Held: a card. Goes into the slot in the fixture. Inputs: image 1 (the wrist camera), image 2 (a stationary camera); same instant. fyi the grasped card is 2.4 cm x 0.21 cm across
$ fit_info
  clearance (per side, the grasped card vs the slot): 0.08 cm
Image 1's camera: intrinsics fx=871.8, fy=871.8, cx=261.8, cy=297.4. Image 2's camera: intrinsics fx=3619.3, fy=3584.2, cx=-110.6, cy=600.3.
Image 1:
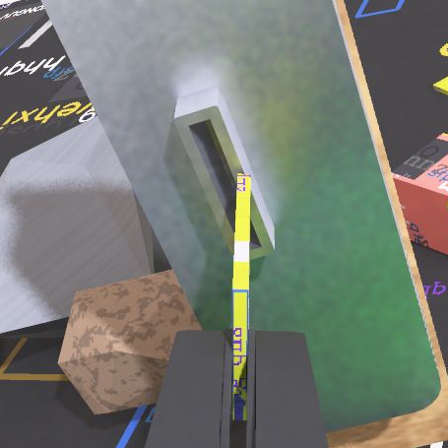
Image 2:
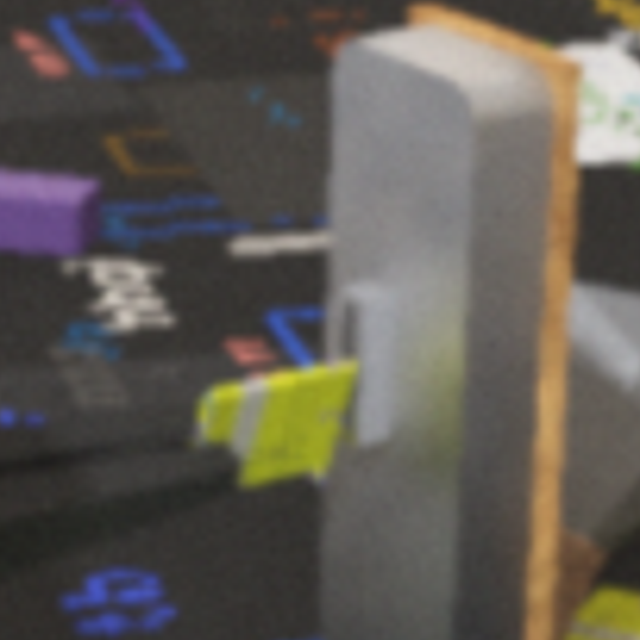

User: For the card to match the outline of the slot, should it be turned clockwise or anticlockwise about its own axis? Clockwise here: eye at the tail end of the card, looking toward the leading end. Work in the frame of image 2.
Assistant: anticlockwise
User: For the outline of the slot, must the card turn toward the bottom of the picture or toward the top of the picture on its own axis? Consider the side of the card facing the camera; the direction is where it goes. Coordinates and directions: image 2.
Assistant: up
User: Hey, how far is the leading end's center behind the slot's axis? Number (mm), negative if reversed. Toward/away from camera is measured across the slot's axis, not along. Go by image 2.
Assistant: 4.0
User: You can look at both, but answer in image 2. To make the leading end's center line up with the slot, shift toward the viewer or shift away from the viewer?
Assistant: toward
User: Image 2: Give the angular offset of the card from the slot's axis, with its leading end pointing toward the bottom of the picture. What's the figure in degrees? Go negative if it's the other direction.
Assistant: 1
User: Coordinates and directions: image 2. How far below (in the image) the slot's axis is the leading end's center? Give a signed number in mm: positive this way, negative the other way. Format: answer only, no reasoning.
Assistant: 7.8
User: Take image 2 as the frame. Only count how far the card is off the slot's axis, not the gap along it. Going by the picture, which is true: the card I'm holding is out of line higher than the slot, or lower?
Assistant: lower
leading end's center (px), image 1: (243, 236)
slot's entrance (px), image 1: (226, 189)
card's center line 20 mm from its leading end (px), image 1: (241, 307)
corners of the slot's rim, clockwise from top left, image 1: (188, 125), (210, 118), (261, 247), (242, 252)
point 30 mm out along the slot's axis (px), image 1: (221, 301)
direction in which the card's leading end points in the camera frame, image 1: [0.00, -0.60, 0.80]
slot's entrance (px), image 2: (348, 367)
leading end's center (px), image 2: (340, 412)
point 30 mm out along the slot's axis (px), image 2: (211, 400)
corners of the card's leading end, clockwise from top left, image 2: (352, 359), (359, 366), (328, 465), (322, 458)
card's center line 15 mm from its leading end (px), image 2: (273, 428)
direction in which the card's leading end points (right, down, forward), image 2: [0.87, -0.21, 0.43]
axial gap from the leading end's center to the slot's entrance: 1.2 mm
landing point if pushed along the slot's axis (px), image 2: (346, 411)
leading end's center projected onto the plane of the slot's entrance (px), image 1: (243, 231)
